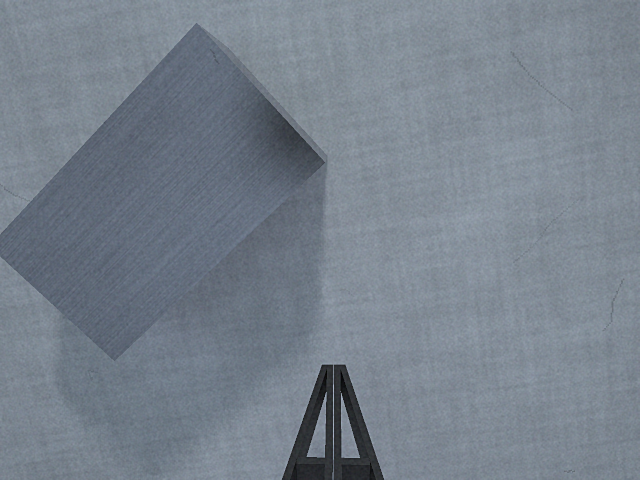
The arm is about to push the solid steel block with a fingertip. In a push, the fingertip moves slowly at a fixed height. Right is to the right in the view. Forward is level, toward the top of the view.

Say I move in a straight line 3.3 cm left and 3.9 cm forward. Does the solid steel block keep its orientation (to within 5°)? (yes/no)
yes

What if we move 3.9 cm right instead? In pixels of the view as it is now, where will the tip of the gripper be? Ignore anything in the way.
(489, 377)
